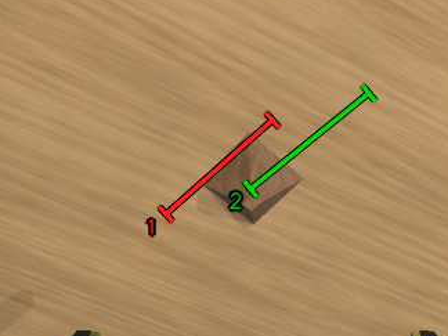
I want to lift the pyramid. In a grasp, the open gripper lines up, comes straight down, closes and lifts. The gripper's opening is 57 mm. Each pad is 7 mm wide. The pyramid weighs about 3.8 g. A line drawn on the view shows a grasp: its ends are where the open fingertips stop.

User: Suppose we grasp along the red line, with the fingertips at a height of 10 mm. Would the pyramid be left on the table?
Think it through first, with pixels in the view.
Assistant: Open fingertips: (165, 214) and (272, 120)
Way in: clear.
Between the pads: nothing. They close 4 mm to the side of it.
Answer: Yes
